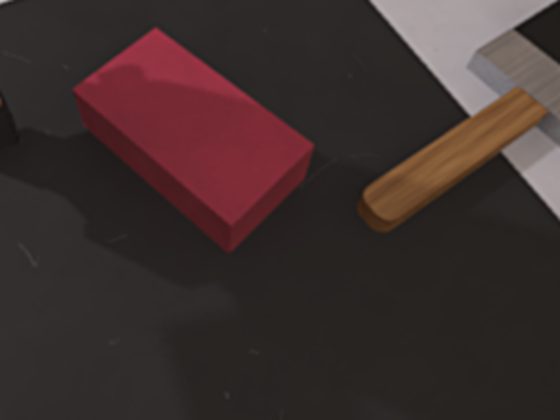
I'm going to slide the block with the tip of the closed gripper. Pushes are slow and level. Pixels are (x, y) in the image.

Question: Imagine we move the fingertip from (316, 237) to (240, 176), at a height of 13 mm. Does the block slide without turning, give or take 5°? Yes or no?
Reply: Yes

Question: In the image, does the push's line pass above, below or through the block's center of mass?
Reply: Through it

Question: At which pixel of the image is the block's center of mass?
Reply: (190, 134)

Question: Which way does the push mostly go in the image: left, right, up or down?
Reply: left
